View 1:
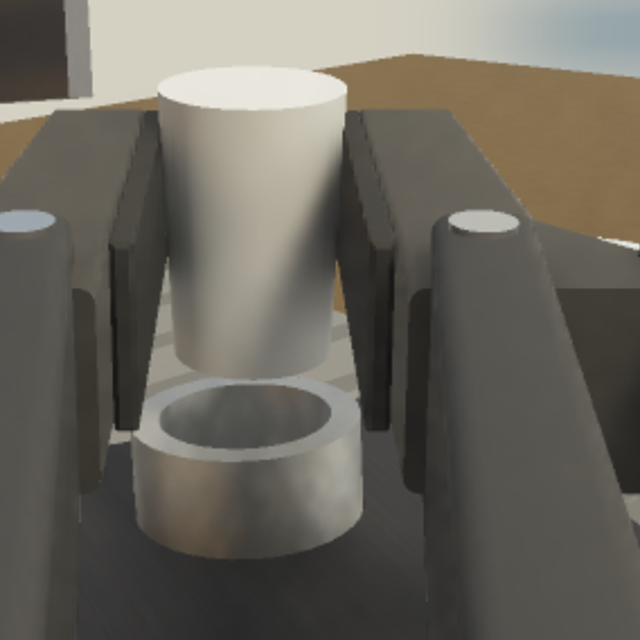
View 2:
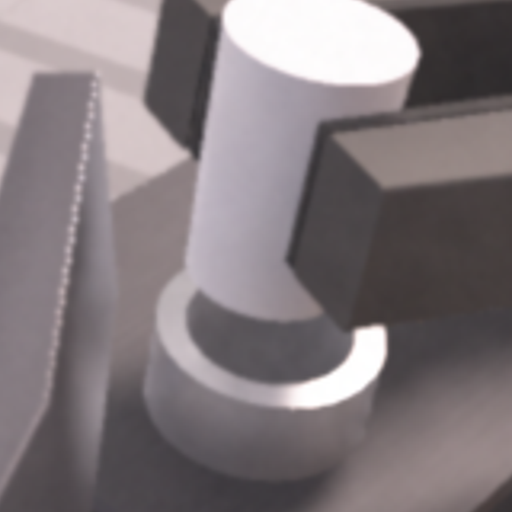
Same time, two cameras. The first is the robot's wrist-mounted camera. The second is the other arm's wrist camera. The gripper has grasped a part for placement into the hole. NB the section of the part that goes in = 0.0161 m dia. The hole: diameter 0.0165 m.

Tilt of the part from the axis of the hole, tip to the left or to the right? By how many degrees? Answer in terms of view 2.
left, 1.8 degrees
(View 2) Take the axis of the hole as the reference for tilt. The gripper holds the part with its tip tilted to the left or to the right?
The tip is tilted to the left.
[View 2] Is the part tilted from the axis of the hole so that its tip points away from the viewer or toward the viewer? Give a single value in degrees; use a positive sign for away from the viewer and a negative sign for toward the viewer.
-4.6
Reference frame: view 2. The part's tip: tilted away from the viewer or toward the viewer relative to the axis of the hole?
toward
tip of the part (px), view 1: x=252, y=347
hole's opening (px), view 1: x=245, y=414
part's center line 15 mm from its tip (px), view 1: x=252, y=197
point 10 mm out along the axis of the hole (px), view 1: x=240, y=314
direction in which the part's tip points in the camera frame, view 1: [0.00, 0.96, 0.29]
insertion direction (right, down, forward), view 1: [0.05, 0.97, 0.22]
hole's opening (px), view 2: x=271, y=326
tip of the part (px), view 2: x=264, y=271
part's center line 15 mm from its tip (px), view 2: x=296, y=135
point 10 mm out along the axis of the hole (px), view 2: x=287, y=244
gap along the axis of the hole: 6 mm
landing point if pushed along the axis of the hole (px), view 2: x=254, y=322
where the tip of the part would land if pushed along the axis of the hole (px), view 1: x=255, y=409
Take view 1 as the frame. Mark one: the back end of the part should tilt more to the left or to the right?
left
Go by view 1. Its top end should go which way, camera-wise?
Away from the camera.
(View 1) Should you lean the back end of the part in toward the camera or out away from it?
away
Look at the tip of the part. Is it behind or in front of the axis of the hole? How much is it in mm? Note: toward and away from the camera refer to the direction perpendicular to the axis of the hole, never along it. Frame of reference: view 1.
behind, 1 mm
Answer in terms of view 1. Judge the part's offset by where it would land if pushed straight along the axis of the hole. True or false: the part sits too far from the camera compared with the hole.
True
